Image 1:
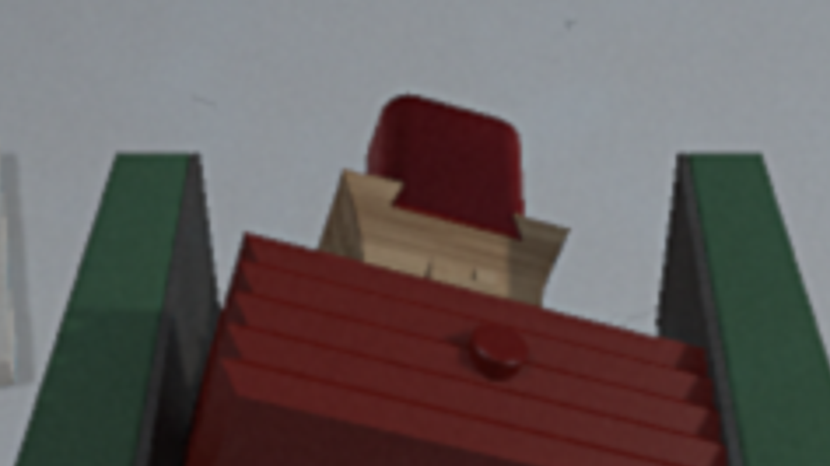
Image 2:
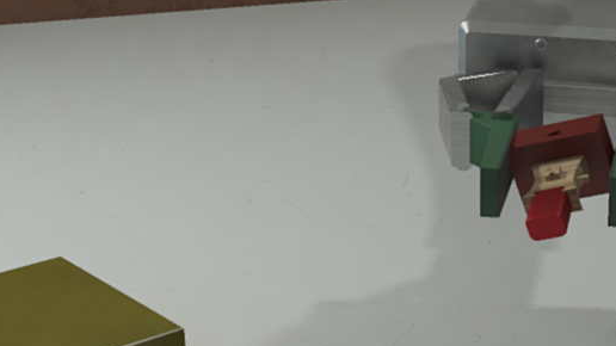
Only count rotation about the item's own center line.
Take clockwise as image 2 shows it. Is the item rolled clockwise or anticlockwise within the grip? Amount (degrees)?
anticlockwise, 17°

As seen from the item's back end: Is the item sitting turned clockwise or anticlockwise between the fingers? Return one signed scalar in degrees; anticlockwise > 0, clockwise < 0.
-17

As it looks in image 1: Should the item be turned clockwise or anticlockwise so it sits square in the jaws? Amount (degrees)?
anticlockwise, 17°
